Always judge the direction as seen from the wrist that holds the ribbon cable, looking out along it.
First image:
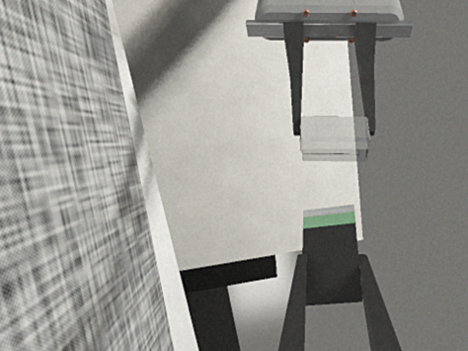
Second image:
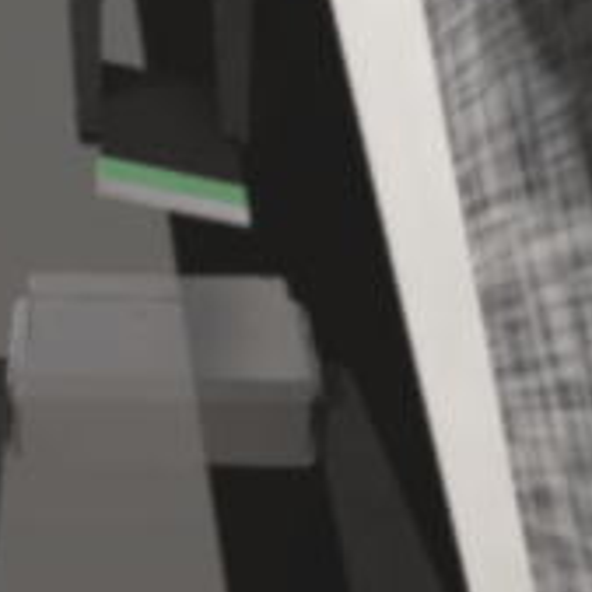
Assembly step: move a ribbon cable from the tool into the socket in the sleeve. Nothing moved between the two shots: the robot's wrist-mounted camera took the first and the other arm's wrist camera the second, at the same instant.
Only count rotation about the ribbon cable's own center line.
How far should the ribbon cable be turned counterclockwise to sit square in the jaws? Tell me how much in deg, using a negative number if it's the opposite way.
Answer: -13.0
